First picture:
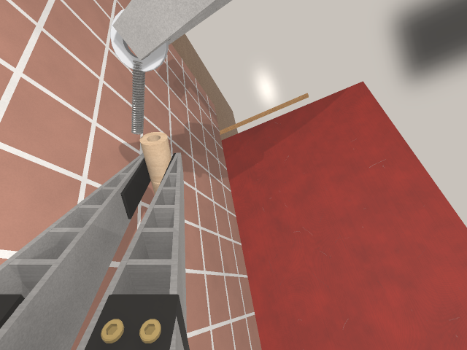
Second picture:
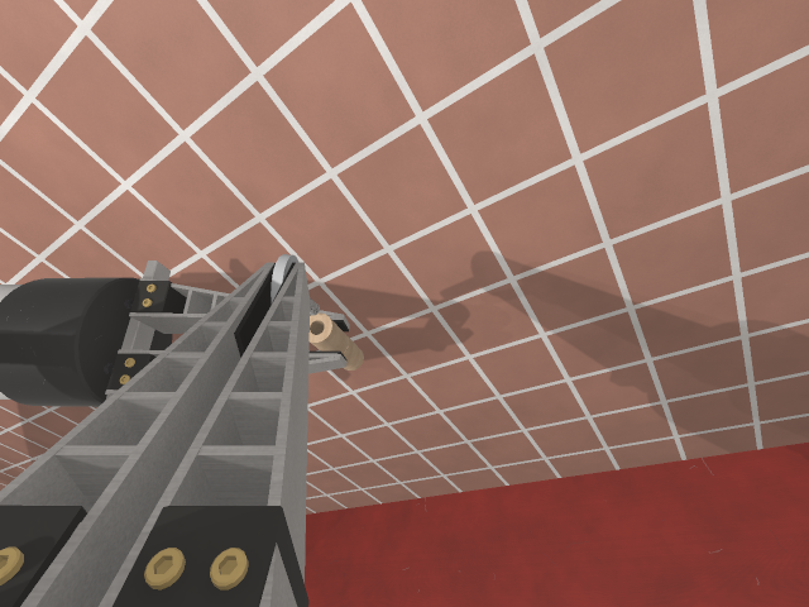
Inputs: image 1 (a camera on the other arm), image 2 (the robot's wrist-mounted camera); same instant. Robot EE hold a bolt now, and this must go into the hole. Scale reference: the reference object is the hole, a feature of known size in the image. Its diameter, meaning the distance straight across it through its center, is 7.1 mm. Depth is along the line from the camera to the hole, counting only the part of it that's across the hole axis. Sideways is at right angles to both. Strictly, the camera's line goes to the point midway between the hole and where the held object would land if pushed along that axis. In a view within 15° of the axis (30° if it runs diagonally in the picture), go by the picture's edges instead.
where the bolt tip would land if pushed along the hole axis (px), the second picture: (316, 312)
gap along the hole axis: 4.0 mm
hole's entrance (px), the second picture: (317, 327)
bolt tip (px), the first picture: (137, 132)
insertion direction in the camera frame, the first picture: [0.01, 0.79, 0.61]
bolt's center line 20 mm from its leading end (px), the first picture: (138, 93)
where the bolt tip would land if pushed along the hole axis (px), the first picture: (139, 139)
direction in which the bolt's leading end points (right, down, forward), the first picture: [-0.20, 0.87, 0.45]
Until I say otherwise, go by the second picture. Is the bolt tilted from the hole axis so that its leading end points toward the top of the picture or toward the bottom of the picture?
up
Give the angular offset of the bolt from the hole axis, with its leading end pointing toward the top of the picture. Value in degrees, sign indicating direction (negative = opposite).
12
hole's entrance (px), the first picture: (153, 138)
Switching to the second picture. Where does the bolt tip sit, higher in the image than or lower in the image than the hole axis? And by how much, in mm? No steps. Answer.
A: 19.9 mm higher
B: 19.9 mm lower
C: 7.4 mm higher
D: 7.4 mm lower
C
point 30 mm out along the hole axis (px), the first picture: (140, 80)
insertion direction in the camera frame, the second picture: [0.19, 0.39, 0.90]
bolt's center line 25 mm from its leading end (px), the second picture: (299, 298)
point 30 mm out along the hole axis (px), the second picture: (288, 302)
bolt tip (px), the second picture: (313, 309)
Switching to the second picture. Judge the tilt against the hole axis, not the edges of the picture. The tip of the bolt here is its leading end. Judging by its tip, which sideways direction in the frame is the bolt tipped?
Left
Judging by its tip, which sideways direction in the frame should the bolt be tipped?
Right
